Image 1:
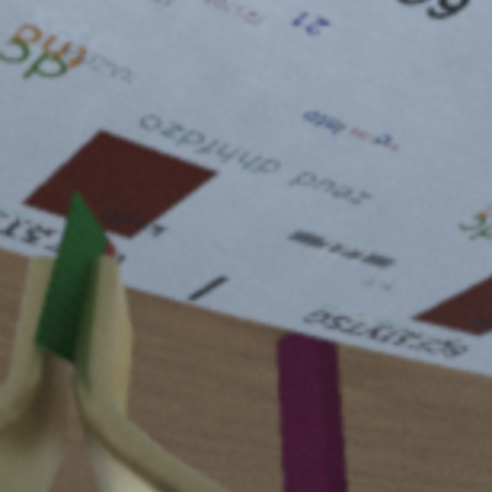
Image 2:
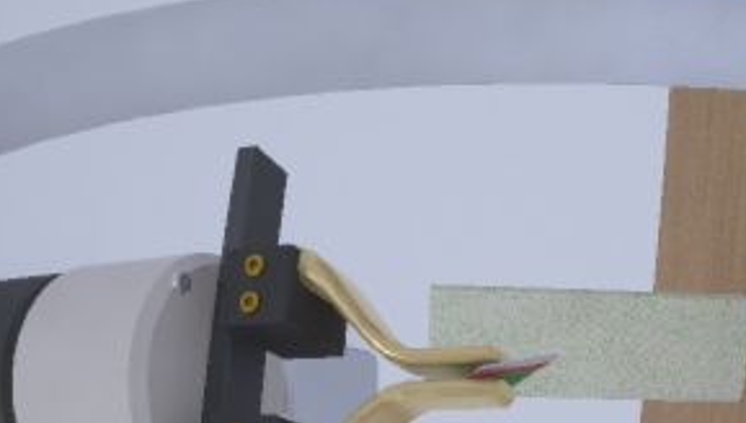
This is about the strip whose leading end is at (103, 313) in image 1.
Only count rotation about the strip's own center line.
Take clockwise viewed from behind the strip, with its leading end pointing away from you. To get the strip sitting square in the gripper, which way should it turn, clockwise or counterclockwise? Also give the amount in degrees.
Counterclockwise, 14.1°
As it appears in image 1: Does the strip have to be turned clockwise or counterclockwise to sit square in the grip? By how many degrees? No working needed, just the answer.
Counterclockwise, 14.1°
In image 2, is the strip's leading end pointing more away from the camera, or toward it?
Toward
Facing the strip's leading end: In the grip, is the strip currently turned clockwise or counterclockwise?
Counterclockwise
